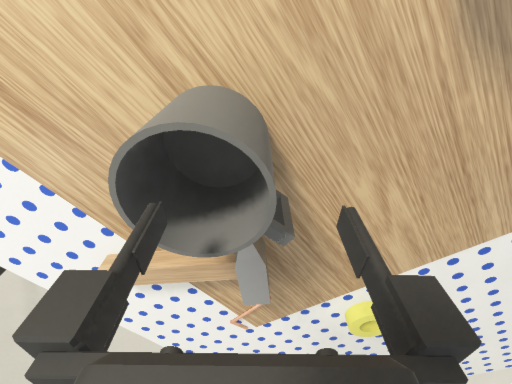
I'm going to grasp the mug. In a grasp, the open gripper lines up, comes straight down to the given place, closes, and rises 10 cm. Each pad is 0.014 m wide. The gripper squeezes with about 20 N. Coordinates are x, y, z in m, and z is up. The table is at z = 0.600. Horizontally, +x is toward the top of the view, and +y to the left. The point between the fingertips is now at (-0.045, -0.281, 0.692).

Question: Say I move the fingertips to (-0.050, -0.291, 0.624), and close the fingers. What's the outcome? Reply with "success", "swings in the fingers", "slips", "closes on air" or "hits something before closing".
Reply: success

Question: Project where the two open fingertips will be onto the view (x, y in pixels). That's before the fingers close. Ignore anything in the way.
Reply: (208, 158) and (323, 160)

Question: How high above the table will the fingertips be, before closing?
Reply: 0.024 m

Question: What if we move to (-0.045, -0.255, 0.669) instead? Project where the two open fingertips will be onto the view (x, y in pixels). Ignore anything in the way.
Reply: (131, 186) and (280, 189)

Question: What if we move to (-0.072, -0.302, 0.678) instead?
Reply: (217, 231) and (358, 234)
